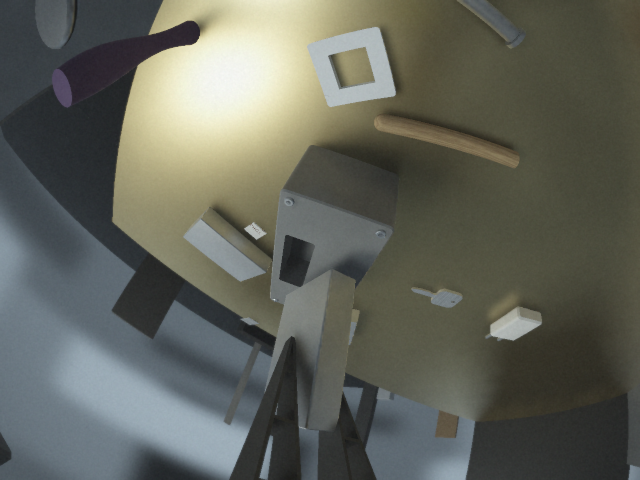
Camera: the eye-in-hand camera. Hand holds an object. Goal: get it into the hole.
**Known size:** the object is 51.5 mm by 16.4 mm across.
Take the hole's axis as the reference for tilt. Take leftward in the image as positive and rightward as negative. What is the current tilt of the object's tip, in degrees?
8°

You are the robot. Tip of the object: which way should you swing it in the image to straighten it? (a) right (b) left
a

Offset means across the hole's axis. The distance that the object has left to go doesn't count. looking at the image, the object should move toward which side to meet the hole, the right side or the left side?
the left side
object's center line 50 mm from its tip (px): (302, 372)
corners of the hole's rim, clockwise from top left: (285, 234), (315, 244), (302, 288), (278, 279)
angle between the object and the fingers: 32 degrees
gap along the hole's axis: 11 mm
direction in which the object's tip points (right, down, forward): [0.15, -0.79, 0.59]

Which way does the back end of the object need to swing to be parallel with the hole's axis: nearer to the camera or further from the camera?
nearer

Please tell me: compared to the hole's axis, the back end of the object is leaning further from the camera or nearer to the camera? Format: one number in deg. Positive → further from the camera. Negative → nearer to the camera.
2

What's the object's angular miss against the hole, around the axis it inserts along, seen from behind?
23 degrees clockwise
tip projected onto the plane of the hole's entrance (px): (322, 273)
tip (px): (317, 288)
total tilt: 8 degrees
